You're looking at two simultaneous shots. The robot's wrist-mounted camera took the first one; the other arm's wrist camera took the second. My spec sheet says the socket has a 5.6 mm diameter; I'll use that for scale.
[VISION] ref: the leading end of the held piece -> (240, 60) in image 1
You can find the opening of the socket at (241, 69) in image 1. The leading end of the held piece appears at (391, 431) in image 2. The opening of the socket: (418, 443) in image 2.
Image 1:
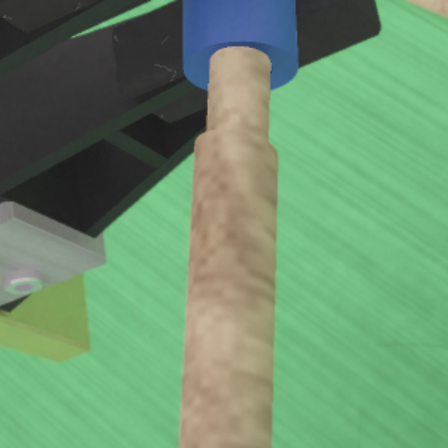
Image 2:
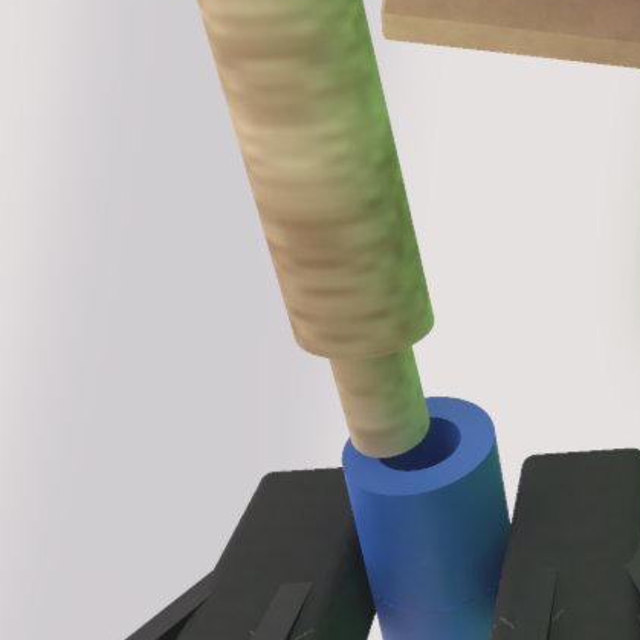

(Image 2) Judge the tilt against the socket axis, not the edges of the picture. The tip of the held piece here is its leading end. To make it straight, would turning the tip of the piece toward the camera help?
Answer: Yes

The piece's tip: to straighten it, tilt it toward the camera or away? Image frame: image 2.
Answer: Toward, by 3°.

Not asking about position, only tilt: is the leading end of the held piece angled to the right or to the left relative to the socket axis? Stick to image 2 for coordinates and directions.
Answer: right

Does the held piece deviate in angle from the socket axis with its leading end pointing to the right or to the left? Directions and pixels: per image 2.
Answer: right

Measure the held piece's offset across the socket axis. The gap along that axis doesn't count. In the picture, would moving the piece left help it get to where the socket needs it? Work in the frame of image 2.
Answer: No

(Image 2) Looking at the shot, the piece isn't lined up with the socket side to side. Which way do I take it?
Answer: Right

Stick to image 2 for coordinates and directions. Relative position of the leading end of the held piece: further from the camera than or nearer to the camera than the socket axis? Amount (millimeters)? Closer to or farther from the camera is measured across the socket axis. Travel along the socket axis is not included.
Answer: further, 1.6 mm

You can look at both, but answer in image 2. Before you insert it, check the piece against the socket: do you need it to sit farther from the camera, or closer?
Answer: Closer
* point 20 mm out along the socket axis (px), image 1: (247, 284)
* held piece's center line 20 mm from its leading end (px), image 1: (232, 280)
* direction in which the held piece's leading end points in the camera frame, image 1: [-0.03, -0.91, 0.40]
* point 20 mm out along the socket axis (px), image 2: (365, 174)
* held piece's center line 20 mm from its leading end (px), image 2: (324, 173)
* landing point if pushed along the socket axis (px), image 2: (392, 435)
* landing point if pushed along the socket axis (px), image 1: (240, 57)

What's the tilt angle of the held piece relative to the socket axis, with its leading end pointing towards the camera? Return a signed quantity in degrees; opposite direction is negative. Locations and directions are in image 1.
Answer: 0

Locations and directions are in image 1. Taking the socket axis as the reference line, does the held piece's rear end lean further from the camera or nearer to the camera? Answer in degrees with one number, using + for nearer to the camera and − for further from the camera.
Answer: 0
